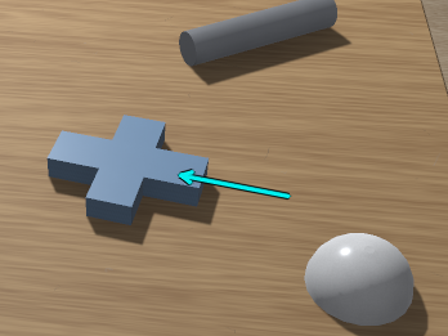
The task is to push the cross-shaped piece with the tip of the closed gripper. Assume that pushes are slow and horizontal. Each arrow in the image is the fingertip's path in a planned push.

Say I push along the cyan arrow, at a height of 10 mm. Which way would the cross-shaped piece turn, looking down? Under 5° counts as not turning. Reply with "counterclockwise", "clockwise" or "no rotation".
no rotation
